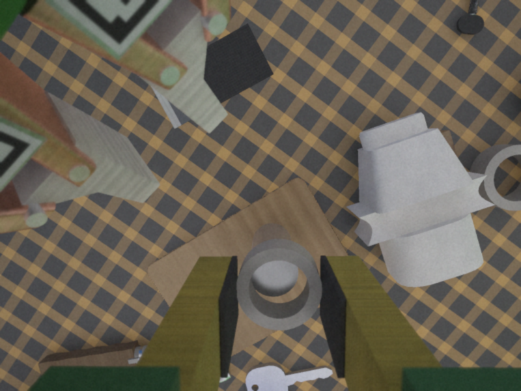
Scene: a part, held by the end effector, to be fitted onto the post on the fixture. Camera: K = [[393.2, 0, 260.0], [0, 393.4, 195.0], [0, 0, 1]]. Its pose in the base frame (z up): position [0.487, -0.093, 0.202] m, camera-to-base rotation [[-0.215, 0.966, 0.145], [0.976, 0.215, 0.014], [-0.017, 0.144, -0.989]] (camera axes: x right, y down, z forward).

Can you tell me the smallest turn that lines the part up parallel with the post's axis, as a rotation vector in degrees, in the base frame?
[-2, 0, 0]

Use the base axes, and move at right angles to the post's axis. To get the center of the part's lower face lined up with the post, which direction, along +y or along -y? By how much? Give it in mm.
-y, 2.6 mm

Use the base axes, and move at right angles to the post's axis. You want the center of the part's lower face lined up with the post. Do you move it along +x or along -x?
-x

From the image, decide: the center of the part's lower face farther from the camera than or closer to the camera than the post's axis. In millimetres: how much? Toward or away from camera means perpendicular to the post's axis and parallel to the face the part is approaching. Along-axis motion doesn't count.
farther, 1.5 mm

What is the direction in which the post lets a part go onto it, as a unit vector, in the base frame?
[0.00, 0.00, -1.00]

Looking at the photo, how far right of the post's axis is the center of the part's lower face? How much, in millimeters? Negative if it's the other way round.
+2.2

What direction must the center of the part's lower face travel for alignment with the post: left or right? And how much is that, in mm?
left, 2.2 mm

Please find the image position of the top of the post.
(273, 272)

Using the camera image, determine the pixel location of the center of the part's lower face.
(279, 276)

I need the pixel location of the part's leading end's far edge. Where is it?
(281, 313)

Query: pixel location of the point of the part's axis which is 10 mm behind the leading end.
(278, 285)

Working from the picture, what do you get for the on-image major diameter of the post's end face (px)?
50 px

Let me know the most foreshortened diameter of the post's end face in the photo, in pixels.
48 px

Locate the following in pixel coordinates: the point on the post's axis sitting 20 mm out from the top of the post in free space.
(274, 292)

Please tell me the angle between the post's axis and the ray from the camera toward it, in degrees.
19°

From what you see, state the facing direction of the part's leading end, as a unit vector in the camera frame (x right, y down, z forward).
[0.05, -0.14, 0.99]

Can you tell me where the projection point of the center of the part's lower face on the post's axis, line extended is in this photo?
(273, 273)

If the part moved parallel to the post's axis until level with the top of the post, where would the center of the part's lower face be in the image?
(279, 276)
